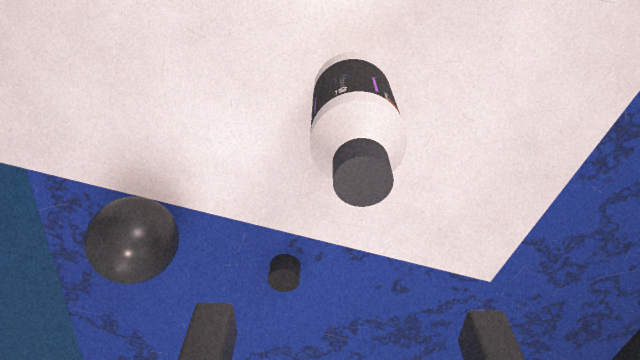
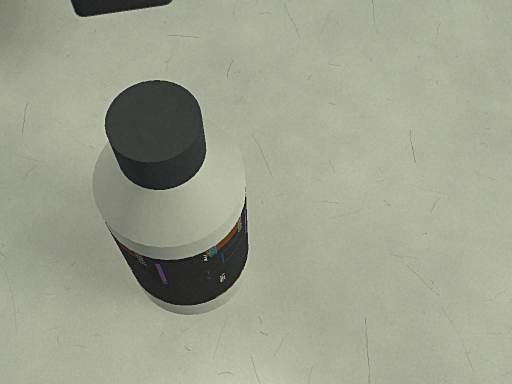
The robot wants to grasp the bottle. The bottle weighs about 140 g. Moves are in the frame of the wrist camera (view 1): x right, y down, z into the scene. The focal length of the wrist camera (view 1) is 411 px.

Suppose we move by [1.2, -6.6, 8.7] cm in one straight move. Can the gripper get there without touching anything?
Yes.

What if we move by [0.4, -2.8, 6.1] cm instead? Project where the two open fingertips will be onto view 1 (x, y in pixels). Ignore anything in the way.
[272, 209] and [422, 213]

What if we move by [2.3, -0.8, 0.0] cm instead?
[314, 291] and [540, 297]
